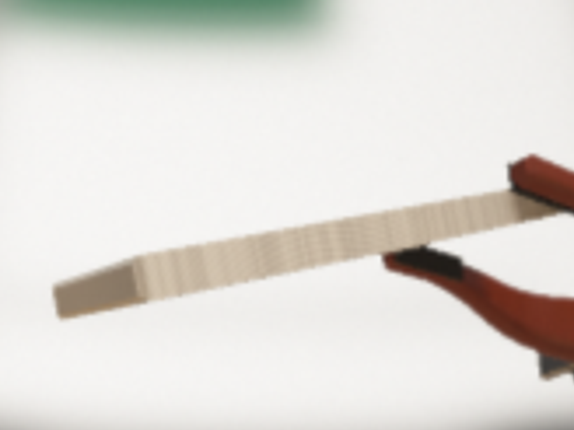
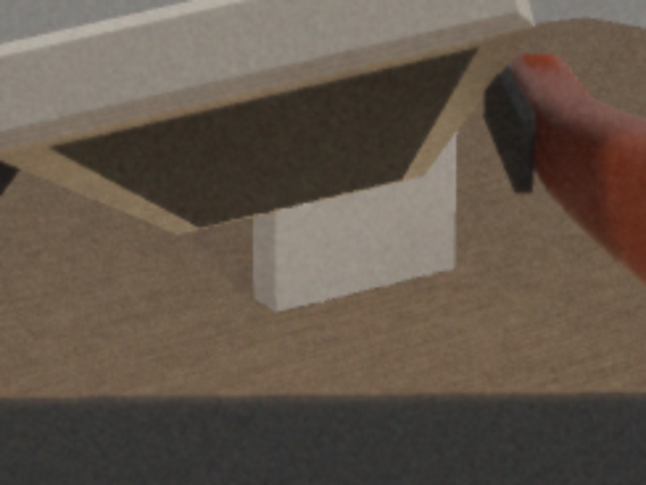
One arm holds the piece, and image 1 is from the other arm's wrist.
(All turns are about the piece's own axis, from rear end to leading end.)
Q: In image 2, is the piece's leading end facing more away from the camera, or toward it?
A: away

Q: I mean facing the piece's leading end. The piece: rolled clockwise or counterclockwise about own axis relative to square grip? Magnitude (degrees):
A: 13° clockwise
